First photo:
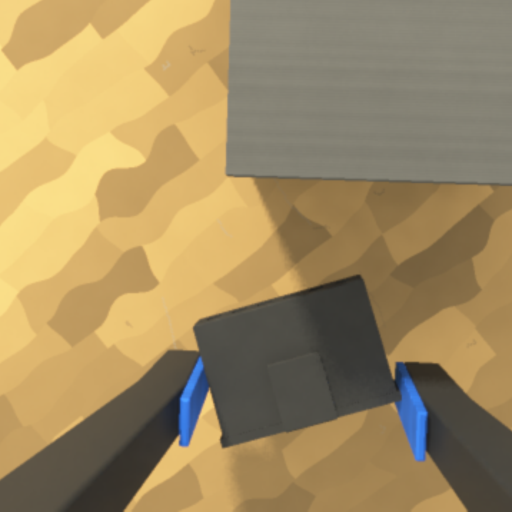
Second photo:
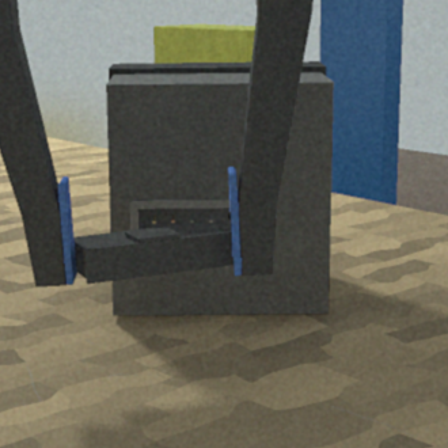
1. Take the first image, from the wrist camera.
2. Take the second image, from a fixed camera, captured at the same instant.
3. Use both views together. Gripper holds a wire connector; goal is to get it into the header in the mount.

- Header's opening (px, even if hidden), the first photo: (367, 176)
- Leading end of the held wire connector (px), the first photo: (277, 299)
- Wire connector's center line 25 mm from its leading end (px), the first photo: (309, 408)
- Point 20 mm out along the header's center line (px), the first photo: (364, 265)
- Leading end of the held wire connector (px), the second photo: (135, 244)
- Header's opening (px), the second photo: (201, 222)
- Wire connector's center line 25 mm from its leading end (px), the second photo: (159, 256)
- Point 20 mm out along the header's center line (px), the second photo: (202, 238)
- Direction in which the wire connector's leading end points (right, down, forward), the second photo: [-0.30, -0.11, 0.95]
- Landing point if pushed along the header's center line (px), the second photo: (140, 221)
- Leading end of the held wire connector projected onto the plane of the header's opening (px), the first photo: (282, 173)

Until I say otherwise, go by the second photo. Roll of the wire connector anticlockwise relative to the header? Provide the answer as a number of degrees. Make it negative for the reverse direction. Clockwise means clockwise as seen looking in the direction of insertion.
3

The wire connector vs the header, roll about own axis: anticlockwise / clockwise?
Anticlockwise

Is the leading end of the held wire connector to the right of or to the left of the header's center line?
Left

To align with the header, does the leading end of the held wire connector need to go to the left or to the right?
Right

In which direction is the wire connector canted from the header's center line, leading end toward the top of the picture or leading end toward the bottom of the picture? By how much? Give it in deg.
Down, 6 degrees

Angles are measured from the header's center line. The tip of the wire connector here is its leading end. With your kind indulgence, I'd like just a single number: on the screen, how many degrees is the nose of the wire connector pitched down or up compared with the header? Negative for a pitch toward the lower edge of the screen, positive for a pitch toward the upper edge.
-6°

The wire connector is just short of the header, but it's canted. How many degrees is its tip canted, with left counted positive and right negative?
+18°

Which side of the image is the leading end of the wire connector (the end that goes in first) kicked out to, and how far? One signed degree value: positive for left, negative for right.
18°

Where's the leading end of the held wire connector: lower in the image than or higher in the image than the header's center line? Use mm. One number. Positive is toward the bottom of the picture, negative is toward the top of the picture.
-0.3
